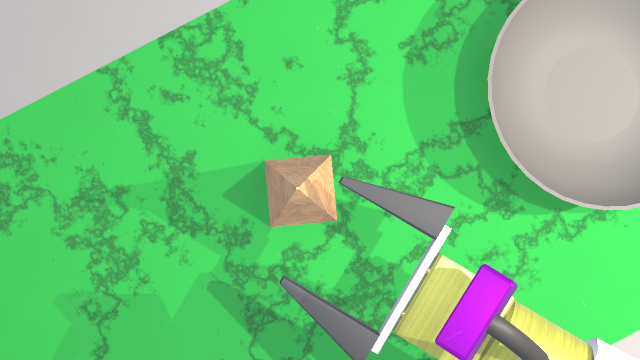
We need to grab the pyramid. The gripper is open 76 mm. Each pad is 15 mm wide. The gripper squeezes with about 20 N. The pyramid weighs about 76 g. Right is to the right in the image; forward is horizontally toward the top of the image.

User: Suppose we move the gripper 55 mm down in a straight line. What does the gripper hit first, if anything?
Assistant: Nothing
